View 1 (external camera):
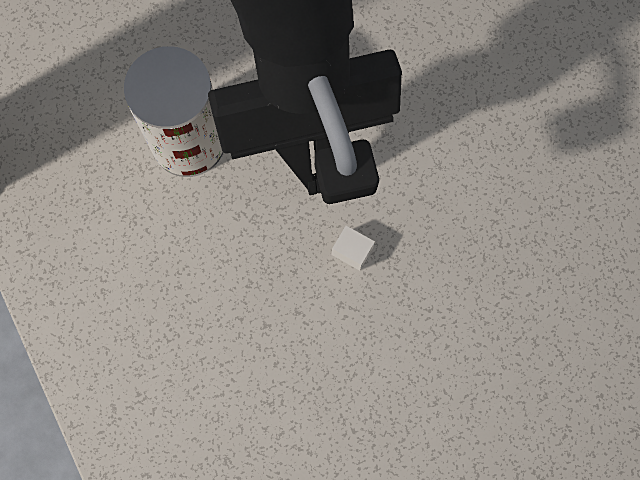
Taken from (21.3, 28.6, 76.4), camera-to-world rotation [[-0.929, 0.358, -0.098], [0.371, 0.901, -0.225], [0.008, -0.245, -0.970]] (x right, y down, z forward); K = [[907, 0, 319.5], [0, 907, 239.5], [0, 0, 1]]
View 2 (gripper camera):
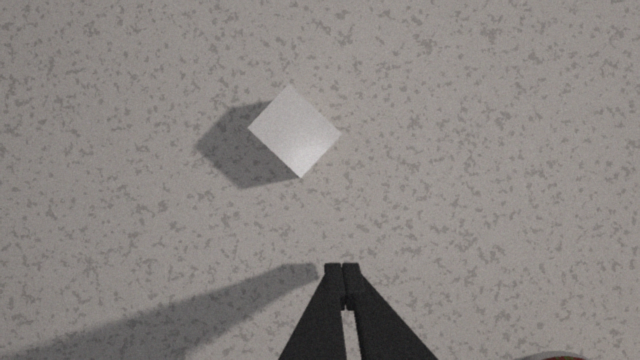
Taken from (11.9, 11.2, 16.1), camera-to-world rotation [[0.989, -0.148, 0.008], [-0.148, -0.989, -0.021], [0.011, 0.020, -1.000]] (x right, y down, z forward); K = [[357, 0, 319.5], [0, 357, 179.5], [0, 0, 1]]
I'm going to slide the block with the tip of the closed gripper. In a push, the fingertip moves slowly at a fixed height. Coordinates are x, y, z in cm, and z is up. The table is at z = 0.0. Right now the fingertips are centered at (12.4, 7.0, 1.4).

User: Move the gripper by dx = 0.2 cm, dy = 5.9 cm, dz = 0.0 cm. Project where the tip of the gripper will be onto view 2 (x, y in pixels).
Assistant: (325, 130)

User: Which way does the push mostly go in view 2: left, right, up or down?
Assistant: up

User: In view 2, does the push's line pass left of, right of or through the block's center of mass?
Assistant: Right of it

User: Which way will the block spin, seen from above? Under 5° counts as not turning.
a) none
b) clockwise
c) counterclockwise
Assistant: c
